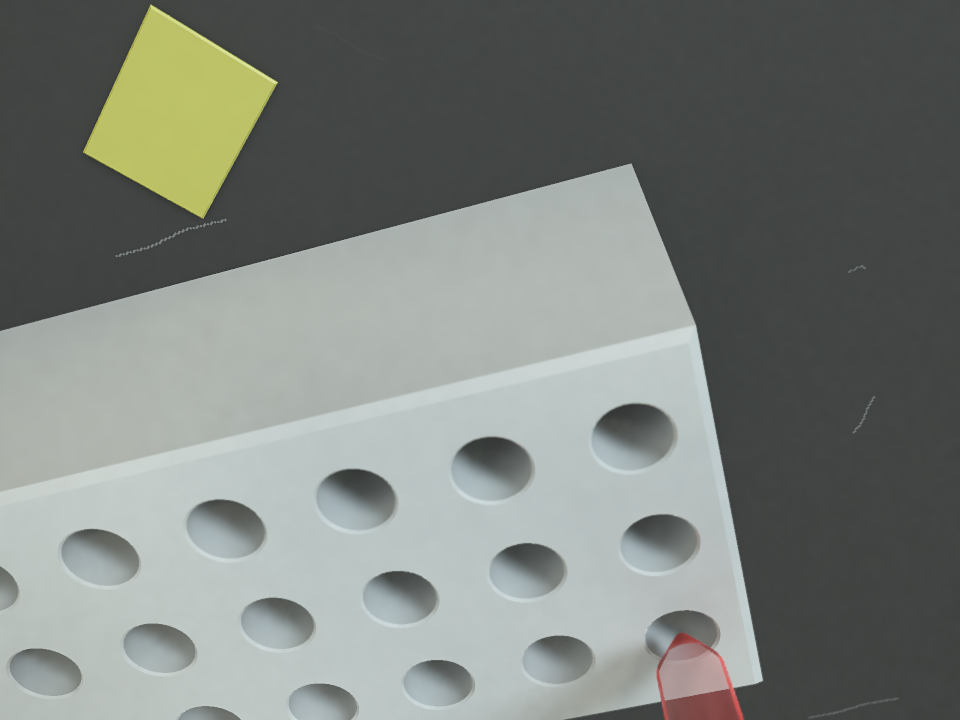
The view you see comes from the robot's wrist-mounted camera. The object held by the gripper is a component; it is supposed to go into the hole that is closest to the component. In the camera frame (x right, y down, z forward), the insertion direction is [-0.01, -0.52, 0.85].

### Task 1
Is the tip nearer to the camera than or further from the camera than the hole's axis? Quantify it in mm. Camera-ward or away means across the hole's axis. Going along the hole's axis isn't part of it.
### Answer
0.1 mm nearer

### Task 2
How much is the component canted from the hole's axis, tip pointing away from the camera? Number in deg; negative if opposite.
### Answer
17

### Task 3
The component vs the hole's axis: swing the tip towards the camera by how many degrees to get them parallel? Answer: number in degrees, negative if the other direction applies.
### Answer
17

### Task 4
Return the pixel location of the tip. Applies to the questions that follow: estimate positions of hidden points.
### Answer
(682, 640)

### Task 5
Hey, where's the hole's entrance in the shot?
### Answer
(681, 637)

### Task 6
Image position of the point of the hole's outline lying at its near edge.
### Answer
(675, 613)

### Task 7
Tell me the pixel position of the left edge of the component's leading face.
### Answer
(674, 641)

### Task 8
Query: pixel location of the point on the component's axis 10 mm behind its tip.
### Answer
(692, 677)

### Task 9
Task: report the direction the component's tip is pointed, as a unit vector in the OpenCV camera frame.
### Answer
[0.06, -0.26, 0.96]

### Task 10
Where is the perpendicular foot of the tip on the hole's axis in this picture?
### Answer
(682, 640)

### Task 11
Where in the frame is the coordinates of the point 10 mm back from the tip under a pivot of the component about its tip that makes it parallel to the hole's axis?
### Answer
(695, 693)
